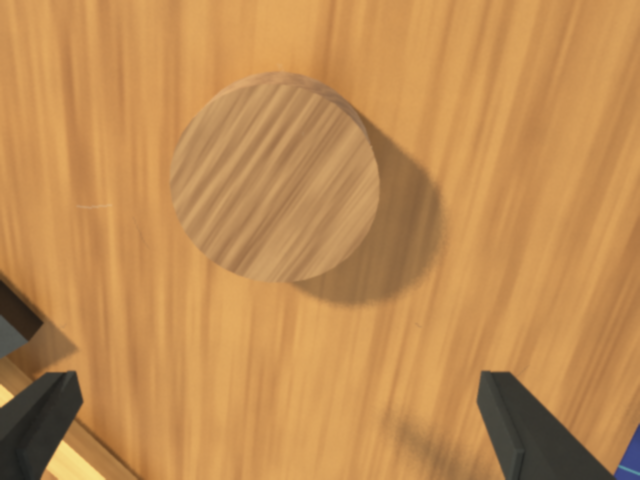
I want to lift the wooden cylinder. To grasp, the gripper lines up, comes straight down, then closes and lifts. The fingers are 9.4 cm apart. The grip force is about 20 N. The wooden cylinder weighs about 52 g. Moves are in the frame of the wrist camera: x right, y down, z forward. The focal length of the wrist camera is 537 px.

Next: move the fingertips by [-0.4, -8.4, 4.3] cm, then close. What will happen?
It slips out as the fingers close.

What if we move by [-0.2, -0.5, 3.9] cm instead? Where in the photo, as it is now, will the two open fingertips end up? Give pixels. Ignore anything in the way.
[130, 335] and [434, 335]
